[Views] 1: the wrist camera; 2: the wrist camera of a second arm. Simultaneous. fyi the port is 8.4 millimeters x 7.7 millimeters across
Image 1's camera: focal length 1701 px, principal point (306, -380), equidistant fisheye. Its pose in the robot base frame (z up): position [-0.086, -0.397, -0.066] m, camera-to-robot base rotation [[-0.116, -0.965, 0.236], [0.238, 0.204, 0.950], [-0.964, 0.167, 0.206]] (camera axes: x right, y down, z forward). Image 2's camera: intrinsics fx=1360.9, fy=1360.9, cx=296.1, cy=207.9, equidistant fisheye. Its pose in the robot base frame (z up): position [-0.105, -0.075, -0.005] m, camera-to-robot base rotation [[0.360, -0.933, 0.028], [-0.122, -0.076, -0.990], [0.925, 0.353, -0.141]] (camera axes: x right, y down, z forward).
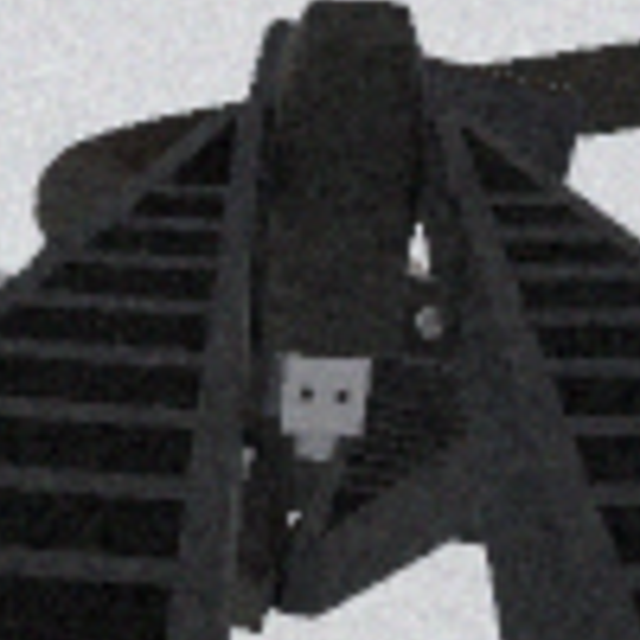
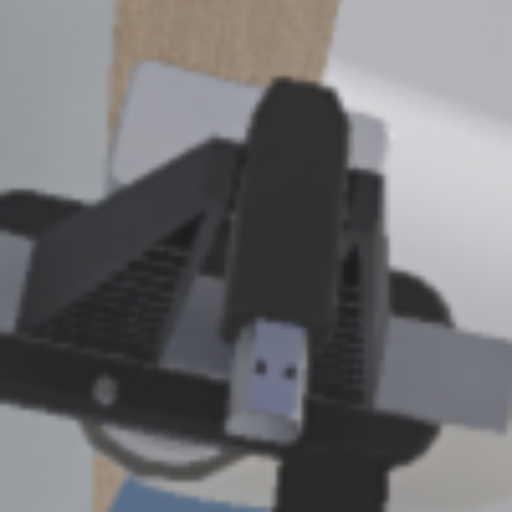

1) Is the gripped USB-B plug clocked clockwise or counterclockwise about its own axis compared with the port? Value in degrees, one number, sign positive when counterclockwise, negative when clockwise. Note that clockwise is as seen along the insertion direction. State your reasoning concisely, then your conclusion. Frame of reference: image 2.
Across its tip, its midline runs from (230, 421) to (298, 433)
Matched to the port, that would run from (229, 424) to (299, 430)
So it's rolled about 14° counterclockwise
=> 14

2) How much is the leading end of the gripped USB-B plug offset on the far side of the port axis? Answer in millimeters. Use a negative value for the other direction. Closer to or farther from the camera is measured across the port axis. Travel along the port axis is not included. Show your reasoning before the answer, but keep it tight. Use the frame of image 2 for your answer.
Image 2: tip at (264, 427), port at (336, 466)
Image 1: tip at (321, 409), port at (221, 445)
Let g be the gap along the axis, d the offset away from image 2's camera, and s the offset to the right in image 2
s ≈ -8.8 mm
In image 2 it looks 3.6 mm out along the axis: 0.92 g - 0.38 d - 0.01 s = 3.6
In image 1 it looks 4.1 mm out along the axis: 0.68 g - 0.72 d + 0.15 s = 4.1
Solving: g = 1.2 mm, d = -6.4 mm
=> -6.4
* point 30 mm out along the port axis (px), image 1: (228, 220)
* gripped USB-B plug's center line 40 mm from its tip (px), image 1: (351, 96)
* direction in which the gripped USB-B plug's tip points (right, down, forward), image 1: [-0.06, 0.94, 0.33]
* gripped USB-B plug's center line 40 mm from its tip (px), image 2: (296, 145)
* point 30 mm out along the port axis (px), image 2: (357, 251)
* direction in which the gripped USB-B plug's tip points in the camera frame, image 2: [-0.09, 0.83, -0.55]
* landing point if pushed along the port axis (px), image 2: (263, 435)
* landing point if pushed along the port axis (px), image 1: (320, 416)
